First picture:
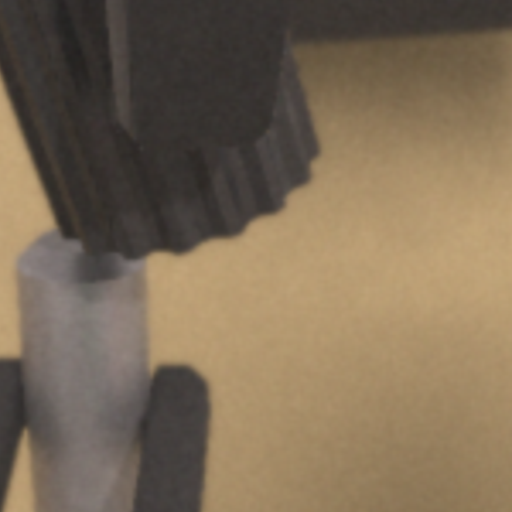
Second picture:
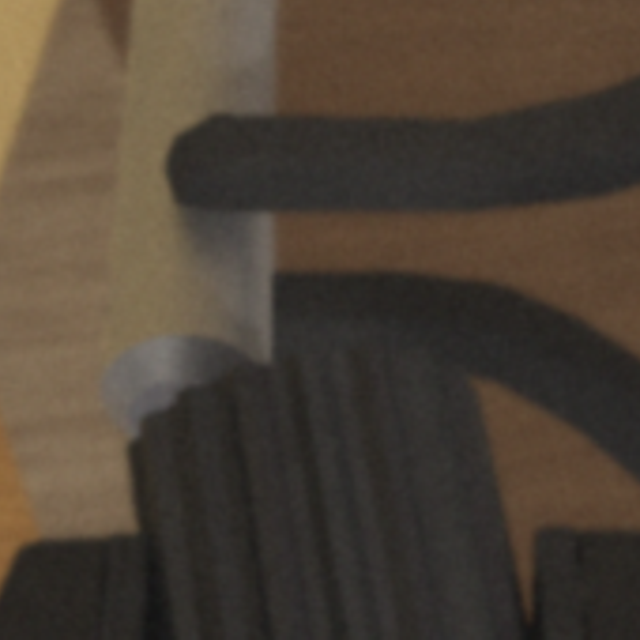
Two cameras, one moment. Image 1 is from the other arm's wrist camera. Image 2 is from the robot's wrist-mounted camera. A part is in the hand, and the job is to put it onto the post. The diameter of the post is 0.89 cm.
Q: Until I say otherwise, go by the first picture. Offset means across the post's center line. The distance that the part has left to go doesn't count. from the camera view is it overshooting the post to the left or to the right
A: to the right
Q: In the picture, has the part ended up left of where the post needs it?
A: No
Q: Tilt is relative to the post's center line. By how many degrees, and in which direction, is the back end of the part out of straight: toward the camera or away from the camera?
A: 13°, toward the camera
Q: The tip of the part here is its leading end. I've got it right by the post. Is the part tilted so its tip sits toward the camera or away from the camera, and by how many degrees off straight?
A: Tip away from the camera, 13°
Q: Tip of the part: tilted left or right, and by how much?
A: Right by 16°
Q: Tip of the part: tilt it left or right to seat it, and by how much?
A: Left by 16°
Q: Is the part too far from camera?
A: No
